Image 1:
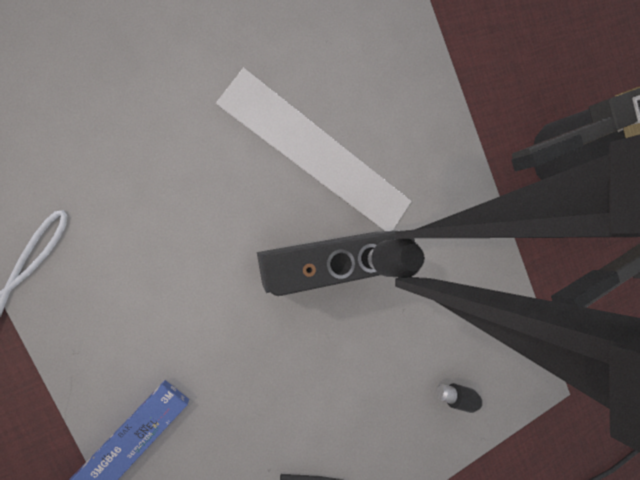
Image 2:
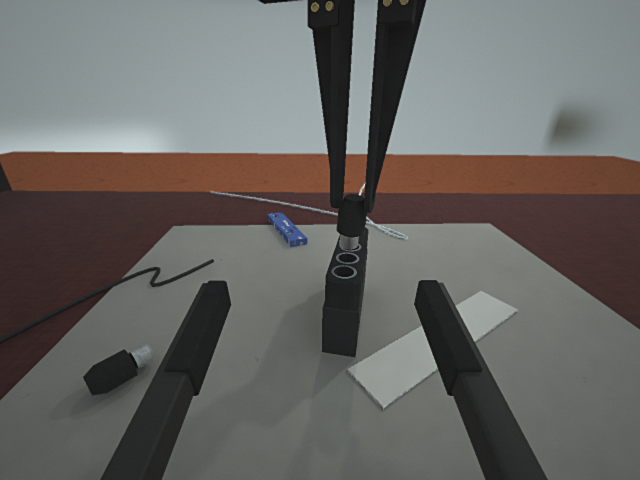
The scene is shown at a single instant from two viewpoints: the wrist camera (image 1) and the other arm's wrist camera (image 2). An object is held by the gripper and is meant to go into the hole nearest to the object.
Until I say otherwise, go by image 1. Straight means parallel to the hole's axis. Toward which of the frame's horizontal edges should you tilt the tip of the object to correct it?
Toward the top edge
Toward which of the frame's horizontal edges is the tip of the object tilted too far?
Toward the bottom edge
